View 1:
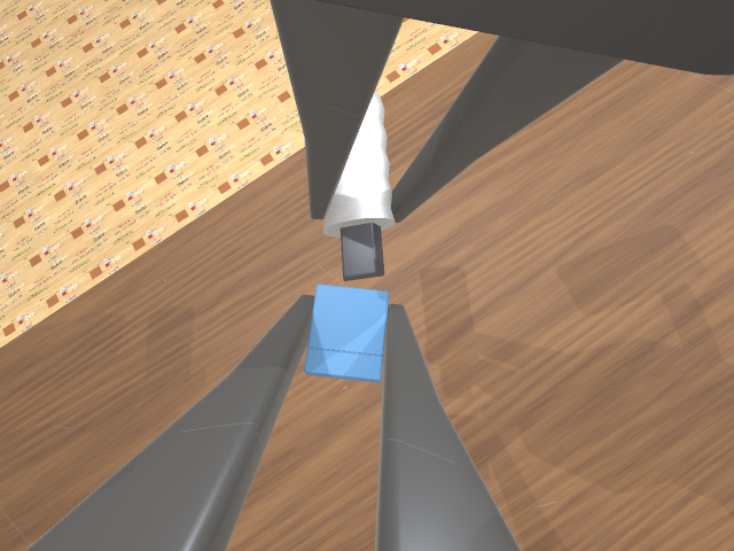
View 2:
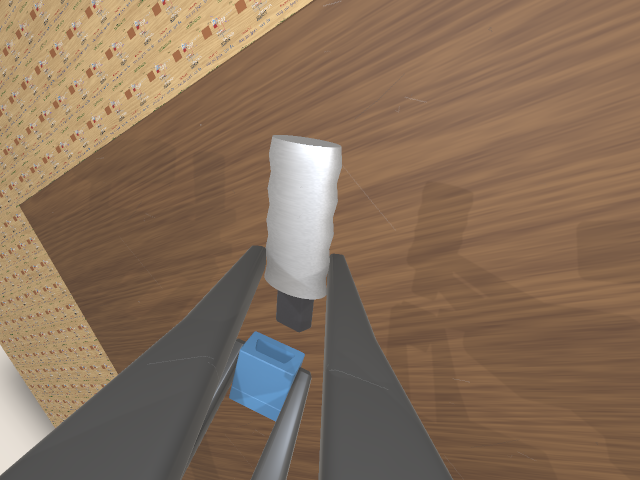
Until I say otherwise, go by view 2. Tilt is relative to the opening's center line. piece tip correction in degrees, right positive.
-10
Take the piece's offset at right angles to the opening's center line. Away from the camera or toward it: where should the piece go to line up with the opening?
Toward it
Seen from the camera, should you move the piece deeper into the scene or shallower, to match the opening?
Shallower
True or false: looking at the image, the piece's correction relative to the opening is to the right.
False
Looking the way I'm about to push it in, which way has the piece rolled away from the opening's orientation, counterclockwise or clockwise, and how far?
Clockwise, 16°.
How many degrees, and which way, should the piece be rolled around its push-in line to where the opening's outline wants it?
16° counterclockwise.
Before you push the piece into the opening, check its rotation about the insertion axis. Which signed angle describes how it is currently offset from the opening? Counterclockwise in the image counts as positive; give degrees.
-16°
